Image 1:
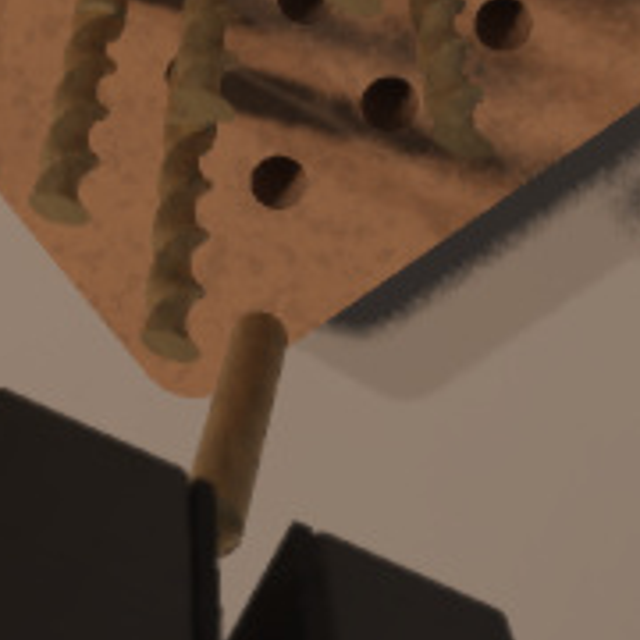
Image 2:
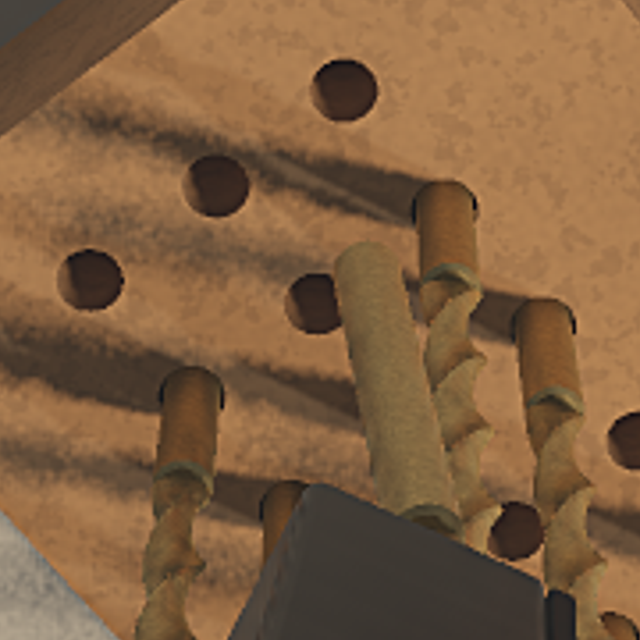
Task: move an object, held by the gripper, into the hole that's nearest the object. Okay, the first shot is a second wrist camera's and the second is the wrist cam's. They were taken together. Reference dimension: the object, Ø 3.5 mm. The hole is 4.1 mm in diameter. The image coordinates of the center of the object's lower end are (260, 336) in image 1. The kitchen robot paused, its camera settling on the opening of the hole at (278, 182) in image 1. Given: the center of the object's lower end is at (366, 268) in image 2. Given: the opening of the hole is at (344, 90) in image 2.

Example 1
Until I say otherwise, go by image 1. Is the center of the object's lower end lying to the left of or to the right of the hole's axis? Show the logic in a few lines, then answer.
Leading end at (260, 336), hole at (278, 182)
Gap along the axis ≈ 27.4 mm
Pushed straight in, it lands at (262, 182)
Its miss has a component of 16.4 px to the left
Scale that way ≈ 14.18 px/mm
Offset = 16.4 / 14.18 = 1.2 mm
Final answer: left
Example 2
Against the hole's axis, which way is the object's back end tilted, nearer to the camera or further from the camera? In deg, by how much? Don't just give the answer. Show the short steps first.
If it were straight, the object would be seen about 23° from end-on
It's seen about 21° from end-on
Its back end leans 23 - 21 = 2° nearer to the camera, so its leading end points further from the camera
Final answer: 2 degrees nearer
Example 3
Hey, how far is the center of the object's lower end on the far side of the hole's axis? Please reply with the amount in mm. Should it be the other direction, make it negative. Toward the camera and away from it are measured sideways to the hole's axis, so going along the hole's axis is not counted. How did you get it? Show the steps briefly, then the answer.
Image 1: leading end at (260, 336), hole at (278, 182)
Image 2: leading end at (366, 268), hole at (344, 90)
Let g be the gap along the axis, d the offset away from image 1's camera, and s the offset to the right in image 1
s ≈ -1.2 mm
In image 1 it looks 9.4 mm out along the axis: 0.34 g + 0.94 d + 0.01 s = 9.4
In image 2 it looks 9.2 mm out along the axis: 0.34 g - 0.94 d + 0.02 s = 9.2
Solving: g = 27.4 mm, d = 0.1 mm
Final answer: 0.1
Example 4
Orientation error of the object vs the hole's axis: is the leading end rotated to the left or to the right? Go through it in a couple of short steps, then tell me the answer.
Leading end at (260, 336)
20 mm back along its center line: (225, 466)
If it were straight, that would be at (258, 482)
The difference has a component of 32.1 px to the left
At about 18.35 px/mm, that's 32.1 / 18.35 = 1.7 mm
Its back end leans asin(1.7 / 20) = 5° that way, so its leading end points to the right
Final answer: right
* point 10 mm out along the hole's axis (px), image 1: (278, 233)
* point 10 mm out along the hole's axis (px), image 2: (343, 150)
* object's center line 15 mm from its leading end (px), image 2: (395, 402)
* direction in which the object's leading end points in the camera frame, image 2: [-0.13, -0.31, 0.94]
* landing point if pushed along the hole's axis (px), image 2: (363, 89)
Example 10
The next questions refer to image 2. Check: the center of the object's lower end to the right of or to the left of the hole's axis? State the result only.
right
